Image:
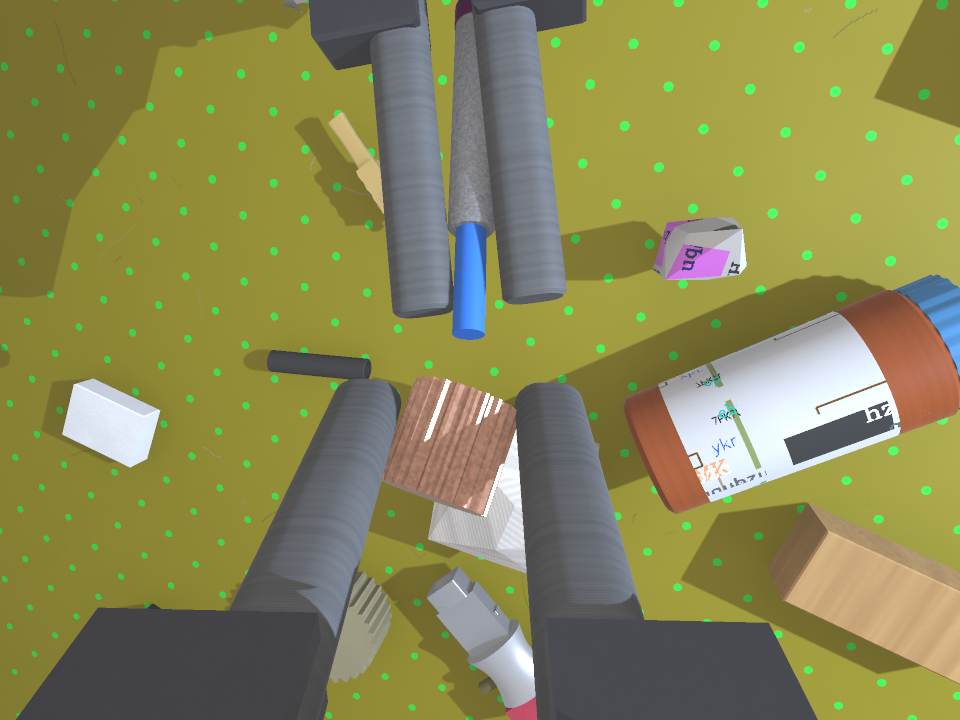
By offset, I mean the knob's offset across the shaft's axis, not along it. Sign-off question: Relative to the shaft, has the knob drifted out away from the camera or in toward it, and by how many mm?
In toward the camera, 1.5 mm
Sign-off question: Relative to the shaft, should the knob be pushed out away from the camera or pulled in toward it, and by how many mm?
Out away from the camera, 1.5 mm
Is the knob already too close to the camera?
Yes
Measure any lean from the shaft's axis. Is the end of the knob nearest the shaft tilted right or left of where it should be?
right
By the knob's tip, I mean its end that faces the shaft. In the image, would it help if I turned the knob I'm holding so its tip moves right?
No
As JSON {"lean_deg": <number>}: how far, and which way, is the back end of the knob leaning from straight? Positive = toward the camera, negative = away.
{"lean_deg": -2}
